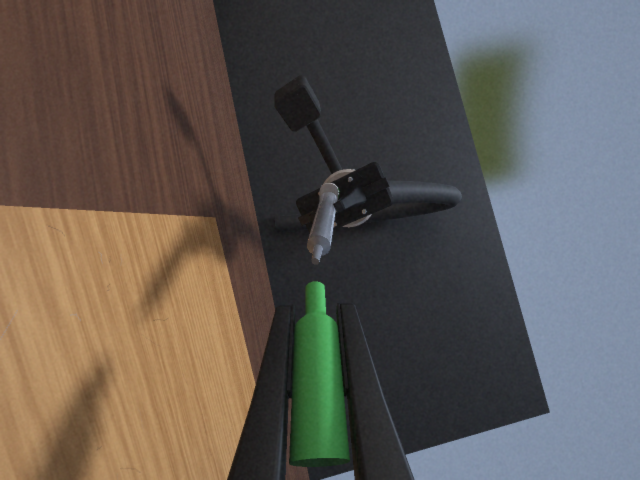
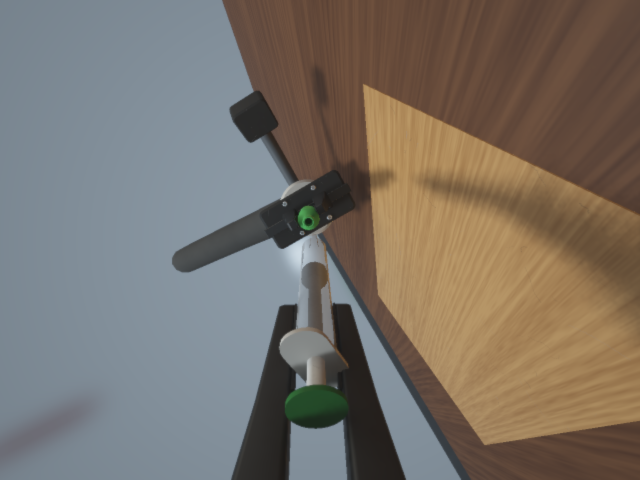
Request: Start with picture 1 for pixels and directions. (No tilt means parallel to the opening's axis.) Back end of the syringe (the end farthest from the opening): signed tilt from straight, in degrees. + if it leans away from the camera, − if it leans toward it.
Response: 13°

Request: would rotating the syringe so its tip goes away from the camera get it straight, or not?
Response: yes

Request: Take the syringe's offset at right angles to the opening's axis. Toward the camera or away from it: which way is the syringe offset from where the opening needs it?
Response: Away

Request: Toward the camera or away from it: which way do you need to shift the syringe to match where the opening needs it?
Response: Toward

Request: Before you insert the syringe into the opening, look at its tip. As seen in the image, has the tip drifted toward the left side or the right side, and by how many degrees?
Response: The left side, 8 degrees

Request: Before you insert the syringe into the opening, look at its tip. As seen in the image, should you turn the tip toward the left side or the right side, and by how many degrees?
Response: The right side, 8 degrees

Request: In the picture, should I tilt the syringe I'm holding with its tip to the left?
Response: No
